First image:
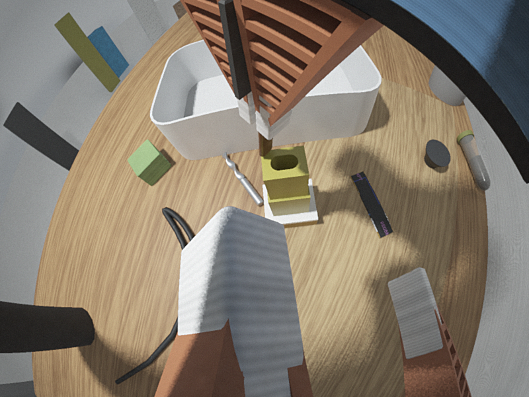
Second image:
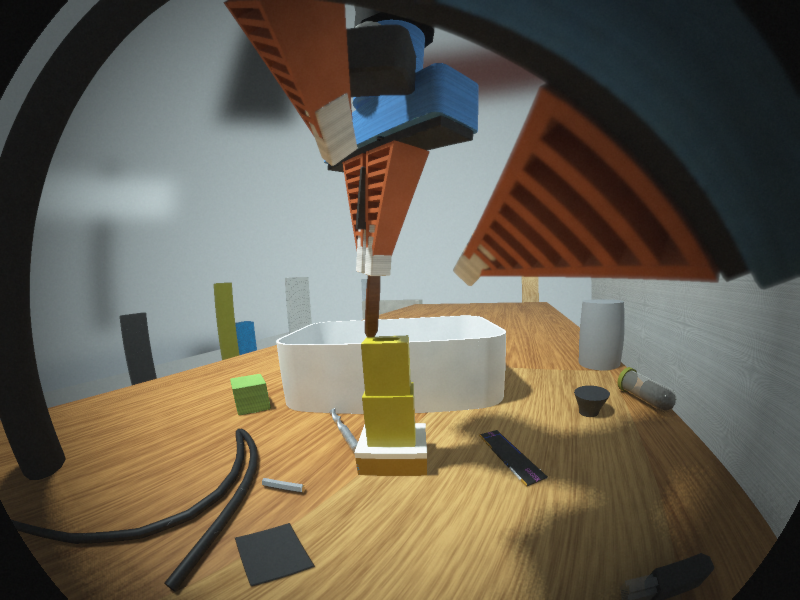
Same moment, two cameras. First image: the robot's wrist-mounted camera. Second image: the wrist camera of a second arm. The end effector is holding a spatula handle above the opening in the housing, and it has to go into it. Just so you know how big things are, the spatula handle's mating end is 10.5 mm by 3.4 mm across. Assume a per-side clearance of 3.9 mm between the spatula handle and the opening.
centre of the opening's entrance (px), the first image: (284, 162)
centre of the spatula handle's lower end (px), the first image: (265, 153)
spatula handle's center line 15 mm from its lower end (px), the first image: (265, 143)
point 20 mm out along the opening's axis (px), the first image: (281, 145)
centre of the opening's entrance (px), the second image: (385, 339)
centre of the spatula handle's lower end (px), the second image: (370, 336)
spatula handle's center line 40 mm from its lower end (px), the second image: (373, 279)
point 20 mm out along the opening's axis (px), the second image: (384, 309)
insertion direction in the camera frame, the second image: [0.05, 1.00, 0.07]
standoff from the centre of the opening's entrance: 0.4 mm
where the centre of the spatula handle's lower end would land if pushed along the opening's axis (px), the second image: (371, 337)
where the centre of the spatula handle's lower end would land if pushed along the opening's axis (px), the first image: (265, 153)

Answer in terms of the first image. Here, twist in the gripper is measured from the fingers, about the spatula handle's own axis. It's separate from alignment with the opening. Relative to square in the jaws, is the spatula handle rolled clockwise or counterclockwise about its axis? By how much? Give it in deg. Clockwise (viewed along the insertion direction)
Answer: 0°

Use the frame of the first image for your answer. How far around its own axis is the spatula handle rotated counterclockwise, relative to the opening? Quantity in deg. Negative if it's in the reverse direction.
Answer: +40

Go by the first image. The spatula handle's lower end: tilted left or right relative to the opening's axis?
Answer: left

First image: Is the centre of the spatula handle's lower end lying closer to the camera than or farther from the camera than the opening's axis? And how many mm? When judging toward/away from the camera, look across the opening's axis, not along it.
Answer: farther, 9.6 mm

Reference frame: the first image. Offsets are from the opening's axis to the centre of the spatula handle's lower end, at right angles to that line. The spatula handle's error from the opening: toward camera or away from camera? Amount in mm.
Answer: Away from camera, 9.6 mm.

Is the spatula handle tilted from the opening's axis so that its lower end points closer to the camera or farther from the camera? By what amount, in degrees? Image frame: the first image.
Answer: farther, 9°

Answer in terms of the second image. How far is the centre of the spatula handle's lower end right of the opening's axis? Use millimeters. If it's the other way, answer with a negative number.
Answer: -10.0

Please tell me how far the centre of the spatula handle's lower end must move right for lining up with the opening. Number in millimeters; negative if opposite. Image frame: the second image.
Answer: +10.0
